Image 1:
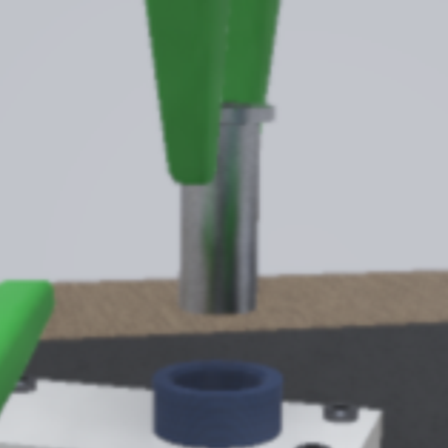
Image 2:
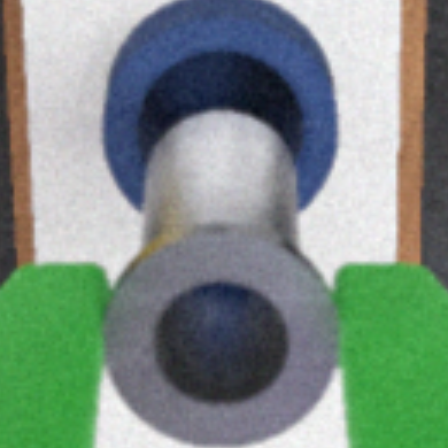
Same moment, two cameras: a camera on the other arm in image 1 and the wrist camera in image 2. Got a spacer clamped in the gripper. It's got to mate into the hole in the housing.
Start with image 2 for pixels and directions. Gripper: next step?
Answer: It's lined up and straight, so push it straight in.
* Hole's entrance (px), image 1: (218, 377)
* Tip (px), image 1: (218, 306)
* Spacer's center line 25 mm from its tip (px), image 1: (220, 135)
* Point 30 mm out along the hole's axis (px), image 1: (220, 175)
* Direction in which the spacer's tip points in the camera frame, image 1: [-0.03, 0.98, 0.20]
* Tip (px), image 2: (220, 182)
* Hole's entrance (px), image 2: (220, 133)
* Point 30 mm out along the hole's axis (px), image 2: (219, 281)
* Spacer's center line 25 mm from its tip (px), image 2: (220, 316)
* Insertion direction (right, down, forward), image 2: [0.06, -0.40, 0.92]
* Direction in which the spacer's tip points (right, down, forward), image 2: [0.06, -0.39, 0.92]
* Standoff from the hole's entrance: 10.7 mm
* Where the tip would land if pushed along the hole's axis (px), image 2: (220, 135)
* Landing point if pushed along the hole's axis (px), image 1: (217, 377)
